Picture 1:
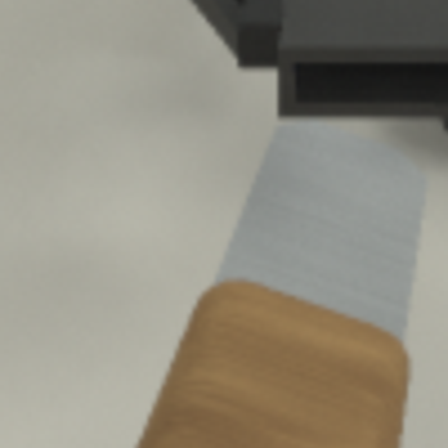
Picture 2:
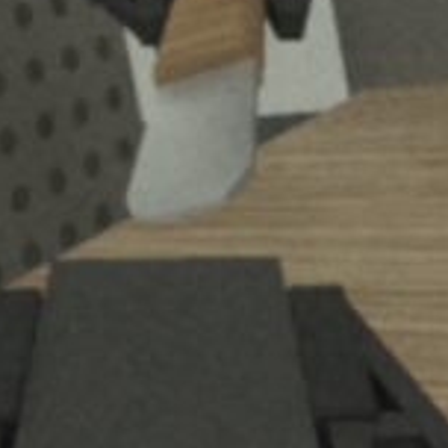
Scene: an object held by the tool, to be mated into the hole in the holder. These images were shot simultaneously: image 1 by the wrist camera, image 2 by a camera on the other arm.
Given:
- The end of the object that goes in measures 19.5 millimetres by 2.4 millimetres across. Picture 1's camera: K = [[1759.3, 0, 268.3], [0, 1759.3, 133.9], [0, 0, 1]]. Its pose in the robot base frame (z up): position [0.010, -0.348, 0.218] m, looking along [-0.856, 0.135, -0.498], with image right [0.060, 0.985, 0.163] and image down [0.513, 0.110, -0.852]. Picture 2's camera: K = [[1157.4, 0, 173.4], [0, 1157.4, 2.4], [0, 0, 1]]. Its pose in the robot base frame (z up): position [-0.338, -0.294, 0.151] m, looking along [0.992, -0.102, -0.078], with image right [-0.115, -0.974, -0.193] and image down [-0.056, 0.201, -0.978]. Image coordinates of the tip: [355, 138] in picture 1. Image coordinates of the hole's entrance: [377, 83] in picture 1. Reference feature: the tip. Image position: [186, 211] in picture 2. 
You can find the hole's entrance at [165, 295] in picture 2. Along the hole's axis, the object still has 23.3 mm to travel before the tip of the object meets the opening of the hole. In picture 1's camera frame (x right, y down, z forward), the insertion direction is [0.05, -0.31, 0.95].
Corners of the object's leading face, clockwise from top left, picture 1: [313, 119], [400, 149], [396, 158], [310, 127]
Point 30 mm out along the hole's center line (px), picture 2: [165, 189]
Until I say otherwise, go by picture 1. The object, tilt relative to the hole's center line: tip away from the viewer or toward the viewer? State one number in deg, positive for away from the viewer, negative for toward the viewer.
-1
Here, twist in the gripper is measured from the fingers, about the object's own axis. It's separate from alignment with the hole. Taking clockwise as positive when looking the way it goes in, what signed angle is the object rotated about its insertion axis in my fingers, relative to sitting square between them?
18°
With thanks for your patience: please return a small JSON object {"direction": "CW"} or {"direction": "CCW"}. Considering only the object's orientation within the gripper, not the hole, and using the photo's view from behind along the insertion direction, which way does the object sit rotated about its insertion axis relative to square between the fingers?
{"direction": "CW"}
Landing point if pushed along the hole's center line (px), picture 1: [356, 85]
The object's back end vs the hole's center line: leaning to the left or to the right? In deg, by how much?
5° left
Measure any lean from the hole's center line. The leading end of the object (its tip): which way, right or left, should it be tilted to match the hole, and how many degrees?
Left, 5°
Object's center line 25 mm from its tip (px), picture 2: [197, 145]
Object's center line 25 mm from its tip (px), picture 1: [334, 213]
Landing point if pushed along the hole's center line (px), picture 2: [190, 298]
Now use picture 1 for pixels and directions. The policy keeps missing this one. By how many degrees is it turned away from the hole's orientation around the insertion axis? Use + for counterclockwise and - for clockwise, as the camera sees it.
-18°
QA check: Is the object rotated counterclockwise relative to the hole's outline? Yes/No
No
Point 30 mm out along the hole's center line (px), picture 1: [379, 153]
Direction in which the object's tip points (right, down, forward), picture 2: [-0.08, 0.25, -0.96]
